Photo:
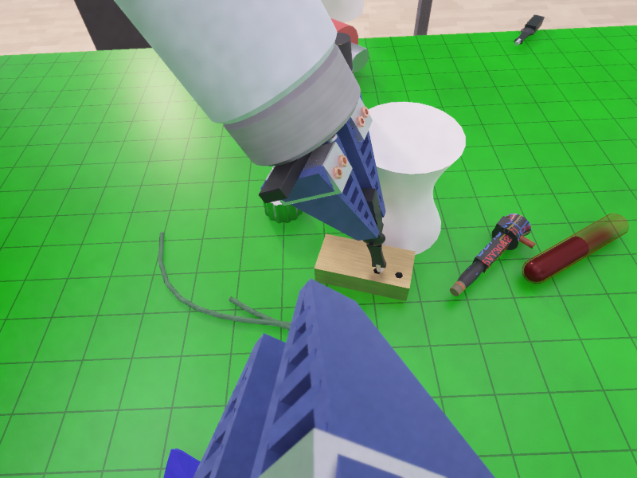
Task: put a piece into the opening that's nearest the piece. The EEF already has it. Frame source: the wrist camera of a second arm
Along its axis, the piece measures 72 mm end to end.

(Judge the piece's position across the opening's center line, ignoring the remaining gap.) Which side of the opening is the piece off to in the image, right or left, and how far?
Right, 2 mm

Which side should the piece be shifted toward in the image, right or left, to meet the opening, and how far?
Left, 2 mm

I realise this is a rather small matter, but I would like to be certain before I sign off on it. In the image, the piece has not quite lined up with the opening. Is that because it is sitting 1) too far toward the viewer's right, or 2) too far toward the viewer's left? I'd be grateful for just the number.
1

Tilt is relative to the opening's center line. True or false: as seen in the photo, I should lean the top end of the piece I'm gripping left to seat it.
False

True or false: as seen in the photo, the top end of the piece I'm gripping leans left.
True

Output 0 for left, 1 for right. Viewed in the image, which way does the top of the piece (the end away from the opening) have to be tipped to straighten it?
1
